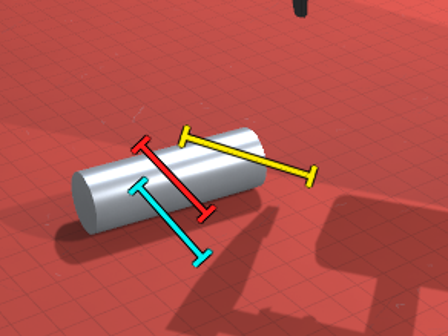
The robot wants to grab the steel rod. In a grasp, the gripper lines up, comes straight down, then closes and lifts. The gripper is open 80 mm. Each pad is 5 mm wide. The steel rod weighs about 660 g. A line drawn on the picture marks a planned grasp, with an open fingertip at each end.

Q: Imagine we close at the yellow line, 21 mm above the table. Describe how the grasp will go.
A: It slips out as the fingers close.
